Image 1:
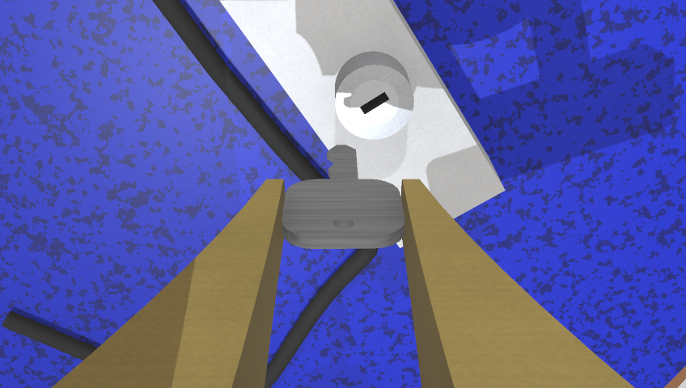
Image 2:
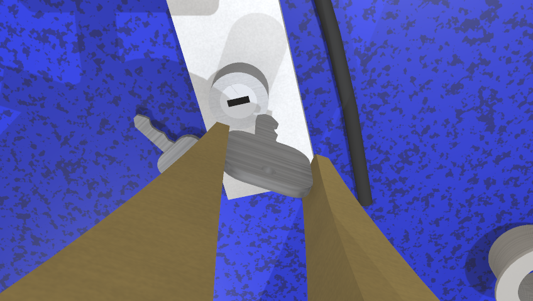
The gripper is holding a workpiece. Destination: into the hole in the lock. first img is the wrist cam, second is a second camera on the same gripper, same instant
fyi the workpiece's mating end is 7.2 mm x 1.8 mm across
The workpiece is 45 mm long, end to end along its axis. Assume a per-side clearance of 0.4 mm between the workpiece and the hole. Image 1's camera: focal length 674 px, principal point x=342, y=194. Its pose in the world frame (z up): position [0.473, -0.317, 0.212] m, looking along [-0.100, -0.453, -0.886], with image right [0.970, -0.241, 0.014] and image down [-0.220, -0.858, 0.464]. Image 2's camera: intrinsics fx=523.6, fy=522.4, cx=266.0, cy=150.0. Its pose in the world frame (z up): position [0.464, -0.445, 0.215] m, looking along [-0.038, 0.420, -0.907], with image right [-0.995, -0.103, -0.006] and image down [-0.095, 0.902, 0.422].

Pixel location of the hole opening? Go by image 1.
x=374, y=103

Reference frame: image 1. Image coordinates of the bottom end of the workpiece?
x=341, y=147

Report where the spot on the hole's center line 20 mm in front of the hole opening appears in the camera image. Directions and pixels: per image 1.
x=379, y=131

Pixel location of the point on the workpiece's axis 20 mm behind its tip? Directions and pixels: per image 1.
x=342, y=183

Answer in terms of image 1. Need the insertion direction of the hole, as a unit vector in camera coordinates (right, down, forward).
[-0.01, -0.46, 0.89]

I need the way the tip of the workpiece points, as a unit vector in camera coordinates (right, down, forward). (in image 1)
[-0.01, -0.46, 0.89]

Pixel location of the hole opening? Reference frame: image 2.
x=238, y=101

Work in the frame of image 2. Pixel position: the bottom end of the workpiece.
x=267, y=117

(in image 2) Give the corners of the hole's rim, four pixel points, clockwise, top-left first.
x=226, y=100, x=248, y=95, x=250, y=102, x=228, y=107

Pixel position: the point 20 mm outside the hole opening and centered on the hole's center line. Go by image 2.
x=235, y=122

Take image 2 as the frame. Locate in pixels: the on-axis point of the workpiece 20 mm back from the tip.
x=267, y=142

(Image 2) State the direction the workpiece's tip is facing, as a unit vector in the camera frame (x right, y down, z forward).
[0.01, -0.42, 0.91]

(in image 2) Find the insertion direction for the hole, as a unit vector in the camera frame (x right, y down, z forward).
[0.01, -0.42, 0.91]

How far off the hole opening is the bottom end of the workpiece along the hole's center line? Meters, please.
0.0192 m

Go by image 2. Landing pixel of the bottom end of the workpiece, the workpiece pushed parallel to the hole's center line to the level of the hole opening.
x=267, y=97

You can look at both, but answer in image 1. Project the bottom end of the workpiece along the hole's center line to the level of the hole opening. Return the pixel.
x=340, y=119

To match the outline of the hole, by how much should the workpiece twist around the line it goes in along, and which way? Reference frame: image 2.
Anticlockwise, 33.2°.

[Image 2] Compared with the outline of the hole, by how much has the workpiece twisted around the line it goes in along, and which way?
Clockwise, 33.2°.

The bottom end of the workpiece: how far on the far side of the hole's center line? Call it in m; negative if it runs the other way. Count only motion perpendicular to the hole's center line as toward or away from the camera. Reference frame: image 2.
-0.0023

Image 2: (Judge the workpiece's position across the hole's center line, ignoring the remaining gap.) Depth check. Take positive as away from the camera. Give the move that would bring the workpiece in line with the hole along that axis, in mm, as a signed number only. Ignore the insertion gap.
+2.3

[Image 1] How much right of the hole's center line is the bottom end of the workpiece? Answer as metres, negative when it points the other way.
-0.0098

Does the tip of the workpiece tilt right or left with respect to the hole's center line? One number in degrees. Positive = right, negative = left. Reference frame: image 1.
0.0

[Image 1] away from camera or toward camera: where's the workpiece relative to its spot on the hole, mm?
away from camera, 3.9 mm

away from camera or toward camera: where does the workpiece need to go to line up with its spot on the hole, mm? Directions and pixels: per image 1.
toward camera, 3.9 mm
